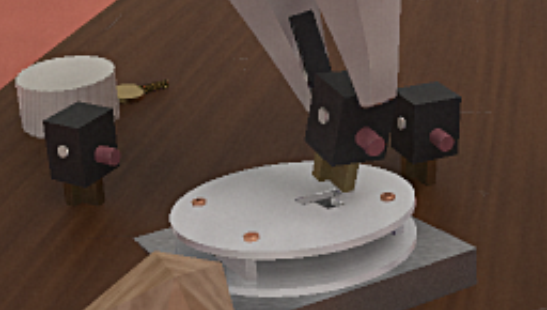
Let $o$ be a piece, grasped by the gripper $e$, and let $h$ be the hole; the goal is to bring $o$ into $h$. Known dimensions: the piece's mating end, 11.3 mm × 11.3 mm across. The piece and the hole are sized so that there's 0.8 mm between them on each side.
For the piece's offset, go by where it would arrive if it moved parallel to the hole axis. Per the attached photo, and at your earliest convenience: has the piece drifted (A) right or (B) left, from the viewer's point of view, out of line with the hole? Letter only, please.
A
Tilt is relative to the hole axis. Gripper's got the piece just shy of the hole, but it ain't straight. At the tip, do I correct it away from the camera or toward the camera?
Toward
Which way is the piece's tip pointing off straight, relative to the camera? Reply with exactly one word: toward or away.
away
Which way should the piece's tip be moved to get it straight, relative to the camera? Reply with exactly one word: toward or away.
toward
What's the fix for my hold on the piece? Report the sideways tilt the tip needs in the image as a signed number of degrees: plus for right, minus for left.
14°
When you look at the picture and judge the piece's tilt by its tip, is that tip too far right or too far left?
The tip is too far left.
